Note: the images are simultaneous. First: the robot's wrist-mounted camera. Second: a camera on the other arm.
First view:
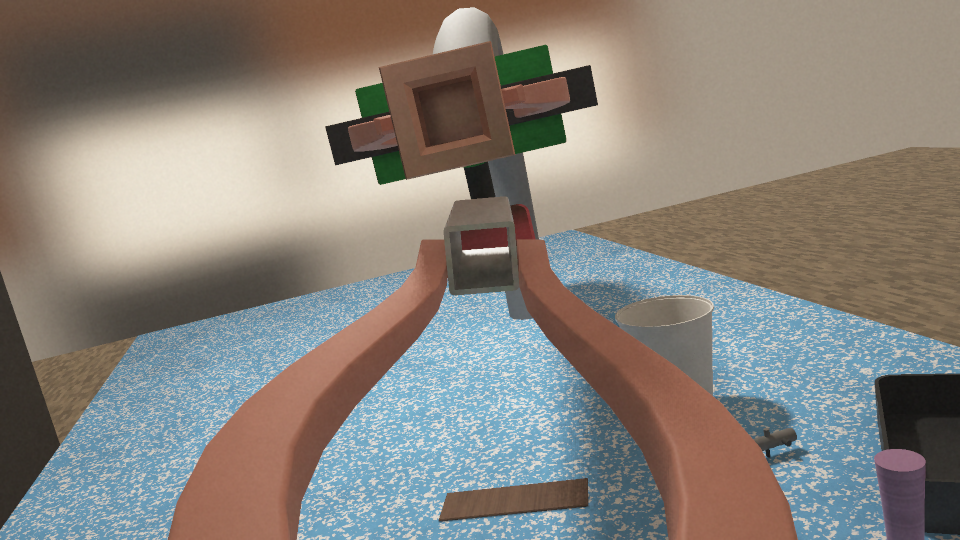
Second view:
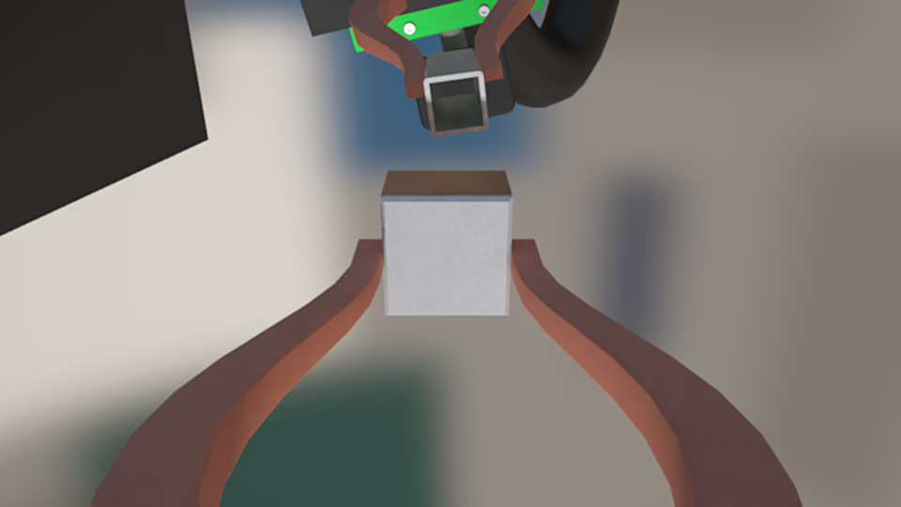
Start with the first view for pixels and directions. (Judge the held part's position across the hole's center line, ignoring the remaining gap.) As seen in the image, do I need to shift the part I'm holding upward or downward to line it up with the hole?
upward

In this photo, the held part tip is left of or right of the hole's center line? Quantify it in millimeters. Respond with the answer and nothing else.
Right, 9.5 mm

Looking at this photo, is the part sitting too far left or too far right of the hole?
It's sitting too far right.

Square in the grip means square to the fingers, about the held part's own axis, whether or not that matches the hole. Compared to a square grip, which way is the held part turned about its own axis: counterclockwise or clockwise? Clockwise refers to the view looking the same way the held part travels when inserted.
Counterclockwise

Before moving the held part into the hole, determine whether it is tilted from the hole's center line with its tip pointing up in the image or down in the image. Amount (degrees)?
Up, 1.3°

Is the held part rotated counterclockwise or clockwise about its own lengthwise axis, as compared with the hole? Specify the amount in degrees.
Clockwise, 7.7°

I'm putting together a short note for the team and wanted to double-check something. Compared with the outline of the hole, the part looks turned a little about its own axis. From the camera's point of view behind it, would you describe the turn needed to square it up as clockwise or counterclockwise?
Counterclockwise

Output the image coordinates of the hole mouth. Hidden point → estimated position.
(447,111)

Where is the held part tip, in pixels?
(483,225)

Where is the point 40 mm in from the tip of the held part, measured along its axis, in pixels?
(481,253)

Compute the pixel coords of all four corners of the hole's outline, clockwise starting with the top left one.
(411,88), (470,74), (483,134), (425,147)

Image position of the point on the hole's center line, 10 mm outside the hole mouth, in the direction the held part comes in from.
(445,110)

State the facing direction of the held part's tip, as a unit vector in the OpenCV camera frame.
[0.01, -0.21, 0.98]

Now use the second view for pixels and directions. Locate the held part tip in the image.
(456,104)

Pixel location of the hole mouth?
(446,225)

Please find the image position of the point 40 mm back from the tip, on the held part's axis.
(453,78)

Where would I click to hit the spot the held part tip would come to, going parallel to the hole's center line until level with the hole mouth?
(456,106)

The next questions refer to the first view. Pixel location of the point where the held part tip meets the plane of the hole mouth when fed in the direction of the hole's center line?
(483,224)

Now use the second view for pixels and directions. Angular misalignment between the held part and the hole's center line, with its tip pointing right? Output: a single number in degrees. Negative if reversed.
0.7
